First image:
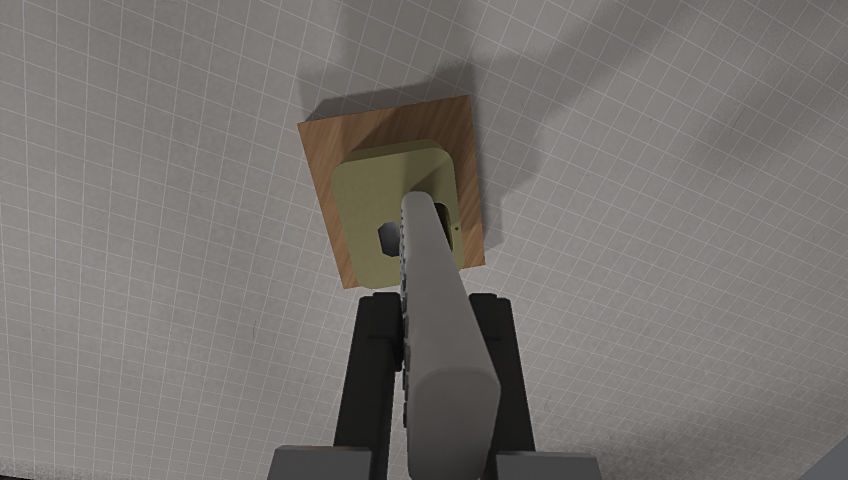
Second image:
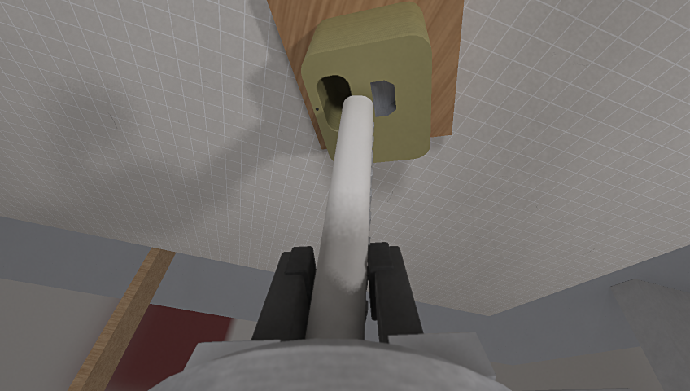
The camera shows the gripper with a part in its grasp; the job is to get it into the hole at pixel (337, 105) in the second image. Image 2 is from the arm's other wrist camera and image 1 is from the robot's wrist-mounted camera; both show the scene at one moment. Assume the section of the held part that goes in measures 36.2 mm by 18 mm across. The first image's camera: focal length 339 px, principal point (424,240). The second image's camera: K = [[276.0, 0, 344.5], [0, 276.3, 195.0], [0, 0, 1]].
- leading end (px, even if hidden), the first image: (416,221)
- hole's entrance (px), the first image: (435,232)
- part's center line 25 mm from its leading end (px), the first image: (418,237)
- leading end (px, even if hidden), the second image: (357,122)
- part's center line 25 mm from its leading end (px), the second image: (354,149)
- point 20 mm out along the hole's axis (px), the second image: (333,126)
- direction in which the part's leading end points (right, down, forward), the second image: [0.09, -0.77, 0.63]
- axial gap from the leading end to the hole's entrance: 3.9 mm
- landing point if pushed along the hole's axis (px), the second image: (357,118)
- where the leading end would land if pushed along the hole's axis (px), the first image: (415,219)
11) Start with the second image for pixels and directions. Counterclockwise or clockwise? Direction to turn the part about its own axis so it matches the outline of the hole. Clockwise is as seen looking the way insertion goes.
counterclockwise
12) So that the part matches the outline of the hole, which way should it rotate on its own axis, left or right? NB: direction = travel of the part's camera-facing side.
left
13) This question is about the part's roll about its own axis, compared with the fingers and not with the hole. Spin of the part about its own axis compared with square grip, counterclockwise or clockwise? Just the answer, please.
clockwise
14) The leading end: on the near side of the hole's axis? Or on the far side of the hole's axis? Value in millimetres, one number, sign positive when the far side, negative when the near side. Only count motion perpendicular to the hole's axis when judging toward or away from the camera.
6.5
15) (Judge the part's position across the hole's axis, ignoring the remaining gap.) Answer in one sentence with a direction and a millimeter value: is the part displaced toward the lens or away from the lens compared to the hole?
It is displaced 6.5 mm away from the lens.
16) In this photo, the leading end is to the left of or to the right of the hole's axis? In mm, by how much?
13.4 mm right
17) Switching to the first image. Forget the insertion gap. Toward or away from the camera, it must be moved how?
Away from the camera
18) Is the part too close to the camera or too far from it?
Too close
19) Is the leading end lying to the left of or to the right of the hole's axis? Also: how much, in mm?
9.8 mm left
